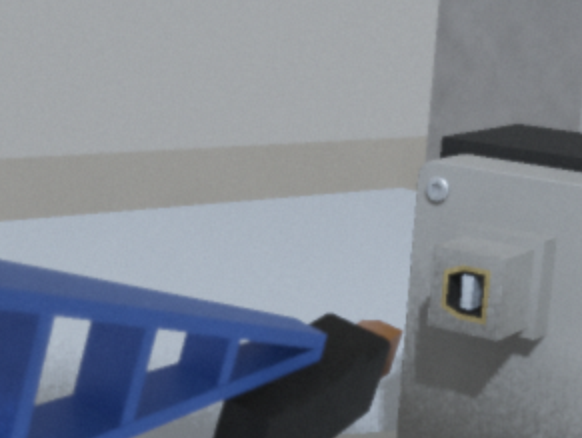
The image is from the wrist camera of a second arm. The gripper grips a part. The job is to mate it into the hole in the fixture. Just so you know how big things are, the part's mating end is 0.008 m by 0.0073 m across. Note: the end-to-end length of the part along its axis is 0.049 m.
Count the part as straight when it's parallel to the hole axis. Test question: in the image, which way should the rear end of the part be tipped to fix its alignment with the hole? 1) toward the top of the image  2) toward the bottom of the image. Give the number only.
1
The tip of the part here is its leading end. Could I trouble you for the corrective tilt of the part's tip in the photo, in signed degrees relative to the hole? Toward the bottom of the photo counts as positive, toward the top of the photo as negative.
+6°
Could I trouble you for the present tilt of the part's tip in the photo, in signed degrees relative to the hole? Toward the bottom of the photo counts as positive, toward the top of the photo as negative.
-6°
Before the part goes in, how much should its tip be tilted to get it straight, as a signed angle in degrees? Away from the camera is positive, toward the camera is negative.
-6°
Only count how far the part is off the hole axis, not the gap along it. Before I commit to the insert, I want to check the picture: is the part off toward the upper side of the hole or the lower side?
It's off toward the lower side in the picture.
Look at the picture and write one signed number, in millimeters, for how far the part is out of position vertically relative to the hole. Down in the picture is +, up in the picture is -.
+2.8 mm
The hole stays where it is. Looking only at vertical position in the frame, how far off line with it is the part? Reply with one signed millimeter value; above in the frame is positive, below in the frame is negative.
-2.8 mm
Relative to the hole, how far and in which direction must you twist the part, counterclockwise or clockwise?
Twist it 14° counterclockwise.
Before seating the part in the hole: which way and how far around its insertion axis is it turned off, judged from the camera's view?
clockwise 14°
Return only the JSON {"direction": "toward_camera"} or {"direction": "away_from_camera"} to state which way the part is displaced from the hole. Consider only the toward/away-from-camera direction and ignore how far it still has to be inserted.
{"direction": "toward_camera"}
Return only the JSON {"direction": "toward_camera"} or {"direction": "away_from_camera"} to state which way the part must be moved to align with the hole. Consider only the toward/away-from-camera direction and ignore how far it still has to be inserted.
{"direction": "away_from_camera"}
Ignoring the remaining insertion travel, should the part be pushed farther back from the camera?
Yes.
